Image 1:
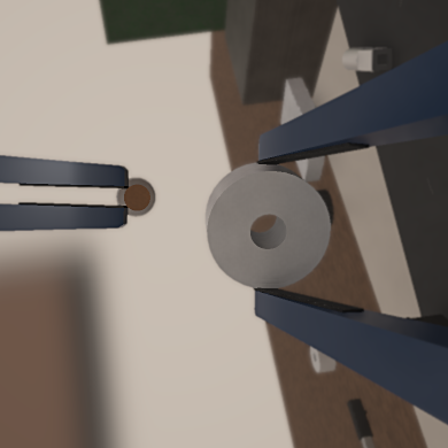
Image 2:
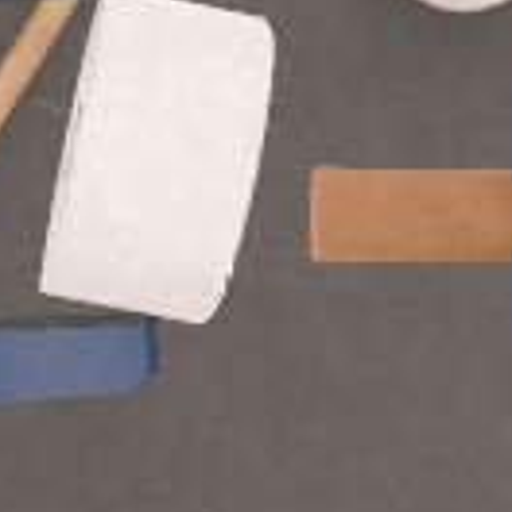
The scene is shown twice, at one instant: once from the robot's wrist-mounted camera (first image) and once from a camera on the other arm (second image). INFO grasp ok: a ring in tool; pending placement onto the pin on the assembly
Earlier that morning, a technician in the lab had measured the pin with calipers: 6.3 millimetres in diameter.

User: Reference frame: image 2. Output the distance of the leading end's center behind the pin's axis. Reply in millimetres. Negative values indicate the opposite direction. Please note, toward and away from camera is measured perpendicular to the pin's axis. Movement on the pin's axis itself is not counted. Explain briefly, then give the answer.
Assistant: Leading end at [233, 172], pin at [315, 215]
Gap along the axis ≈ 3.9 mm
Pushed straight on, it lands at [281, 172]
Its miss has a component of 33.7 px away from the viewer
Scale that way ≈ 1.18 px/mm
Offset = 33.7 / 1.18 = 28.6 mm
Answer: +28.6

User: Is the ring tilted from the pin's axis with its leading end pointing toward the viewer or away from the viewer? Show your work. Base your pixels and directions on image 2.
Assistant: If it were straight, the ring would be seen about 87° from end-on
It's seen about 82° from end-on
Its back end leans 87 - 82 = 5° toward the viewer, so its leading end points away from the viewer
Answer: away

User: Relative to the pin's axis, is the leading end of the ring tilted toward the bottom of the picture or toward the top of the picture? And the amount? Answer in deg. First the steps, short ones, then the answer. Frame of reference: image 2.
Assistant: Leading end at [233, 172]
10 mm back along its center line: [114, 147]
If it were straight, that would be at [111, 171]
The difference has a component of 24.6 px toward the top of the picture
At about 12.2 px/mm, that's 24.6 / 12.2 = 2.0 mm
Its back end leans asin(2.0 / 10) = 12° that way, so its leading end points toward the bottom of the picture
Answer: 12° down
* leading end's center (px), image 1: [260, 216]
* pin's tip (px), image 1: [137, 197]
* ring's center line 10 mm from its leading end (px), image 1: [266, 227]
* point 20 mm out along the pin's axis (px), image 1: [137, 198]
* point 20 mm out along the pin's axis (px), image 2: [11, 215]
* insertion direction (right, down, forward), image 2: [1.00, 0.00, 0.03]
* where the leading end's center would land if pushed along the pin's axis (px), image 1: [256, 216]

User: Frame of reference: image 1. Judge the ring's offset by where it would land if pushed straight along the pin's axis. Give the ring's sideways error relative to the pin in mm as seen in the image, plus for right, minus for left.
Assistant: +28.5 mm

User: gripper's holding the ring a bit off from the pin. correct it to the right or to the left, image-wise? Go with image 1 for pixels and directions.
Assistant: to the left

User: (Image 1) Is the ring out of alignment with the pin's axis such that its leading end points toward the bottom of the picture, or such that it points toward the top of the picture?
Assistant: up
